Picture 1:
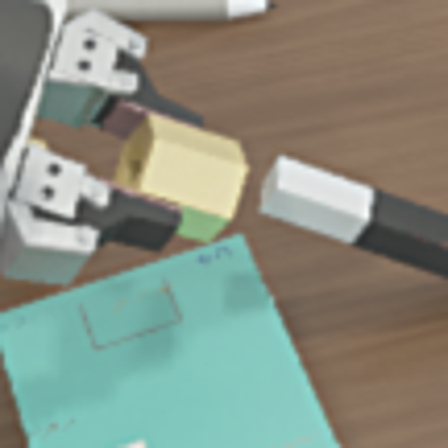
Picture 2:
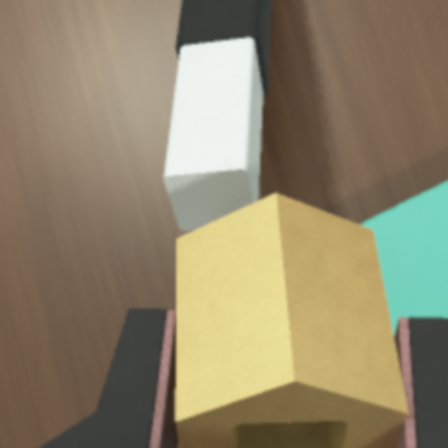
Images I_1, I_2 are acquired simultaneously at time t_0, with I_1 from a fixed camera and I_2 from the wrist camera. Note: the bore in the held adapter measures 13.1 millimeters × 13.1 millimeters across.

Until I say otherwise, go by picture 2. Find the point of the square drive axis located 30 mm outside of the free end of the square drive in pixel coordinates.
x=197, y=368
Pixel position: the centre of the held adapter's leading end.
x=273, y=269
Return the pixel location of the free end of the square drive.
x=211, y=201
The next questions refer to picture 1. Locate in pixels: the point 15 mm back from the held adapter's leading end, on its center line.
x=176, y=178
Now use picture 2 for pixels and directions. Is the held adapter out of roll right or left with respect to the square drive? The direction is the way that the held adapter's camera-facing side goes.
right
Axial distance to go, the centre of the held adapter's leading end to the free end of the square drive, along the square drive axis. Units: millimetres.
14.3 mm
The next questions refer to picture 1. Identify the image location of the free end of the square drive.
x=270, y=184
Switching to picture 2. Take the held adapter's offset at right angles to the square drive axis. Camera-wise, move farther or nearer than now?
Farther
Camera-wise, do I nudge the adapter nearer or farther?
farther
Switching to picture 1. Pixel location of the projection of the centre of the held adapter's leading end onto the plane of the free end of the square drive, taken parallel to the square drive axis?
x=268, y=208
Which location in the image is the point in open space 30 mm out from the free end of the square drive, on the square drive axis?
x=177, y=151
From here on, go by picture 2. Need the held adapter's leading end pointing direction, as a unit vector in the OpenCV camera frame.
[0.00, -0.80, 0.60]
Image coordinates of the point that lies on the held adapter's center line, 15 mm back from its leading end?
x=280, y=356
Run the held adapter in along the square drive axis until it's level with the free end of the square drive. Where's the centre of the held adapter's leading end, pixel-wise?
x=275, y=194
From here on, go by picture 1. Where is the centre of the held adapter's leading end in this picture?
x=223, y=192
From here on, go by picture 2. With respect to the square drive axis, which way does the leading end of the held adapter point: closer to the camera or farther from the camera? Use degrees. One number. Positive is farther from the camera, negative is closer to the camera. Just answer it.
4
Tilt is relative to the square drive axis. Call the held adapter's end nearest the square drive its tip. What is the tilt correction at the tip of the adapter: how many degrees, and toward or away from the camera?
4° toward the camera
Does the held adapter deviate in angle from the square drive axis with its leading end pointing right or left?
left
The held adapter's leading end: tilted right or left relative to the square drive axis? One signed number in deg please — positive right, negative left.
-5
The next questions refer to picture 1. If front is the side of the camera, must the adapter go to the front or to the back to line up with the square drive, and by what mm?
To the back, 7.1 mm.
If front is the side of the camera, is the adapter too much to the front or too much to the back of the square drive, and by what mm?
Too much to the front, 7.1 mm.
